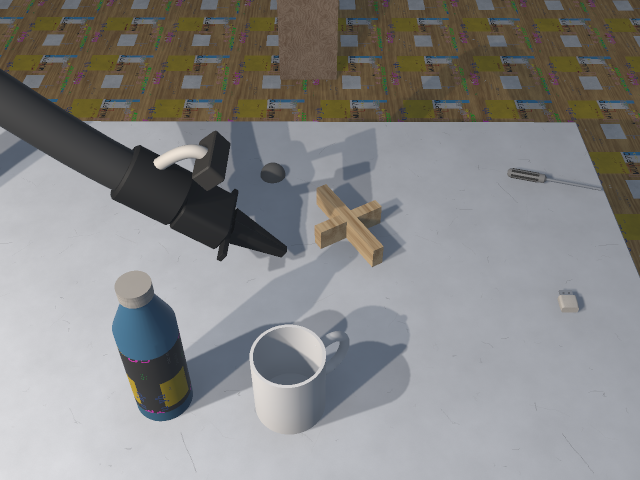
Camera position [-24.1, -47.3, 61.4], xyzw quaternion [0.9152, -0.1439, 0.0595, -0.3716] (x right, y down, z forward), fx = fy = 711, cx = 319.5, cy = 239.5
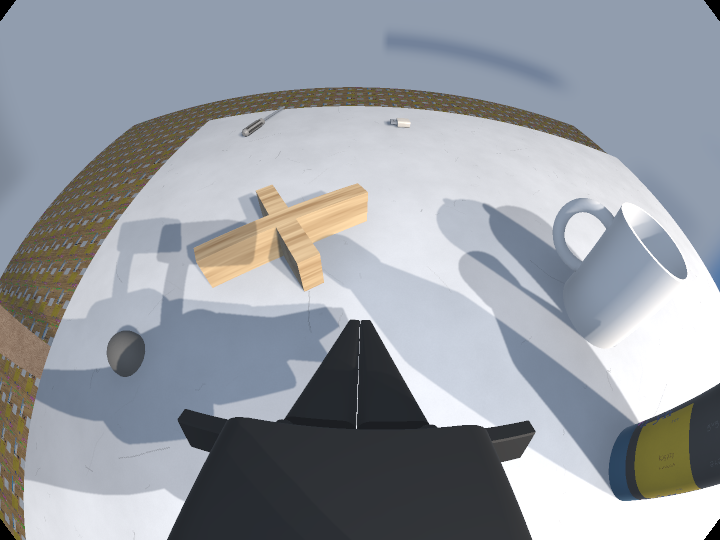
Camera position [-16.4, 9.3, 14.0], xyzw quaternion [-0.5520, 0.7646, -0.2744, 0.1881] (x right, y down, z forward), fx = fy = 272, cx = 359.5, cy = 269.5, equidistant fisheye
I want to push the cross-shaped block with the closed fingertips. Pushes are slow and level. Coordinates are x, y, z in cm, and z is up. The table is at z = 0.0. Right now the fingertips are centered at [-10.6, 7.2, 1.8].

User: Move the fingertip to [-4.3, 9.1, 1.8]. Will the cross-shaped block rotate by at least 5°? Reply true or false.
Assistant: false

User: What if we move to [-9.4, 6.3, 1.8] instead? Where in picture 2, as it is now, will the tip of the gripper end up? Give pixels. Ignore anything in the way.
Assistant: [368, 304]

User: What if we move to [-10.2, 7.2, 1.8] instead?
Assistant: [357, 321]
